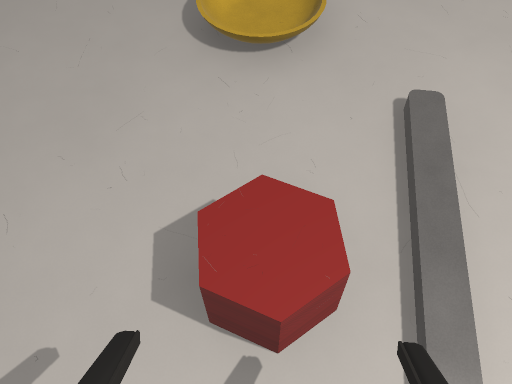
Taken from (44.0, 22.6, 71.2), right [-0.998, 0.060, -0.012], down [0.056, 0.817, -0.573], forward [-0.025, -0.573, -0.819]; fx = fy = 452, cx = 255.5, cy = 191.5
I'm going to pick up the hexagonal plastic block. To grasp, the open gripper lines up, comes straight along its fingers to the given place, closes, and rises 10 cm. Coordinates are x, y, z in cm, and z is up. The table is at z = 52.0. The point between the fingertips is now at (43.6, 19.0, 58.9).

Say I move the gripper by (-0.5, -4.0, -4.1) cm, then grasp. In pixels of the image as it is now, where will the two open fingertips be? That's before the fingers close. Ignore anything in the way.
(184, 267) and (360, 274)

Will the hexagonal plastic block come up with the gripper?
Yes
